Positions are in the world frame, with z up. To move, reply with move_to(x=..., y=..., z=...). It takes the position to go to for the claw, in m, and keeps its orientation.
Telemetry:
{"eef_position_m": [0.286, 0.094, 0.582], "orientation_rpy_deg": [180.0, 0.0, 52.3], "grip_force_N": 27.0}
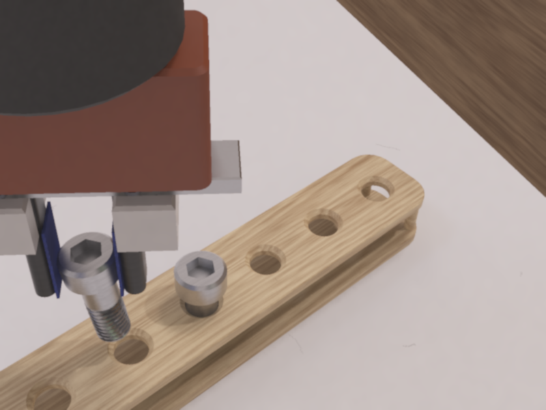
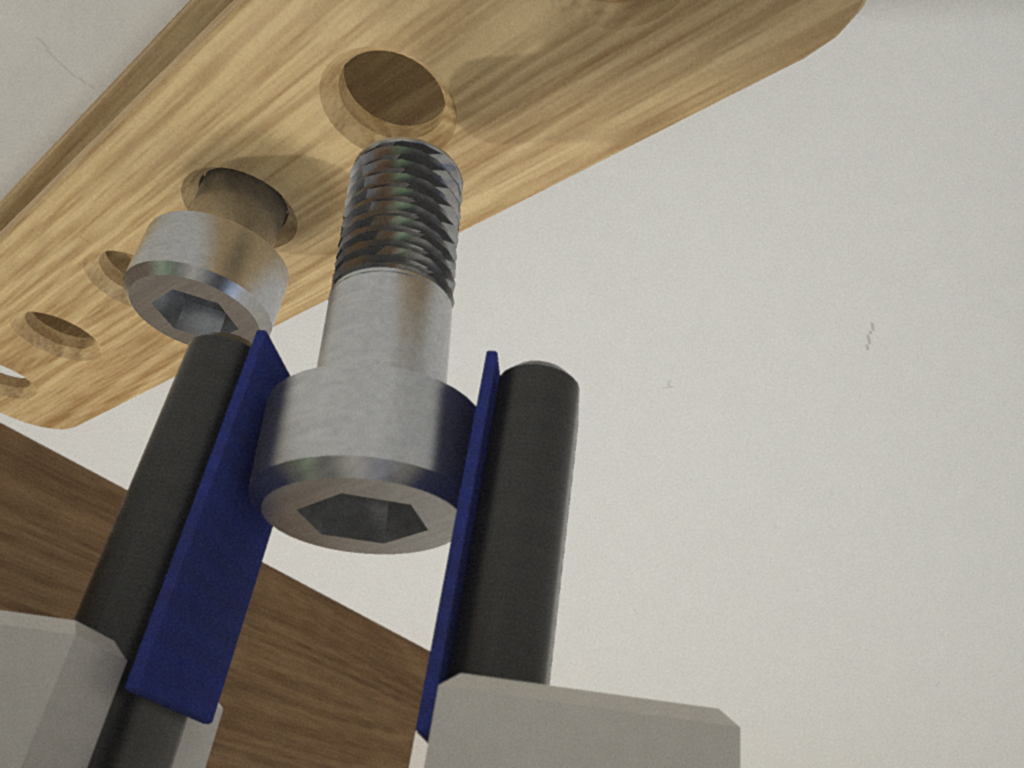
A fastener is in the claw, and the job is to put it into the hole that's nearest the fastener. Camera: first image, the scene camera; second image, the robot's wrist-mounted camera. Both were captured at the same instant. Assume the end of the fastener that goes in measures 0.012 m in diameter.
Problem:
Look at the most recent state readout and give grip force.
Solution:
27.0 N
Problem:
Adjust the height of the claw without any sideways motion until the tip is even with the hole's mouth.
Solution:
move_to(x=0.286, y=0.094, z=0.571)
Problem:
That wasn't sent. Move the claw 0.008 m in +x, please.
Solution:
move_to(x=0.294, y=0.094, z=0.582)
